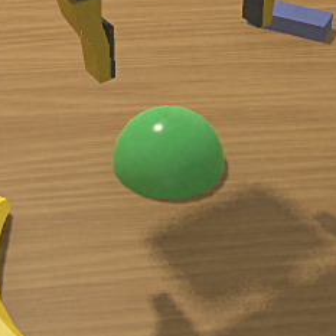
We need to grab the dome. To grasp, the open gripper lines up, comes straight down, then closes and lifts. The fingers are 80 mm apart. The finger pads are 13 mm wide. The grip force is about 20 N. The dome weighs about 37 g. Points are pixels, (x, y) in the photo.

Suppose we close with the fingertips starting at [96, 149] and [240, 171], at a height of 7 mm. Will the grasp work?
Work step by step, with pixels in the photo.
Way in: clear.
The fingers overlap it by 24 mm from their tips.
Width at the pads: 59 mm
Once gripped, the pads press on it about 15° from head-on.
Weight: about 37 g
Center of mass: [168, 145], 7 mm horizontally from the middle of where it's gripped
The pads can hold that.
Answer: Yes
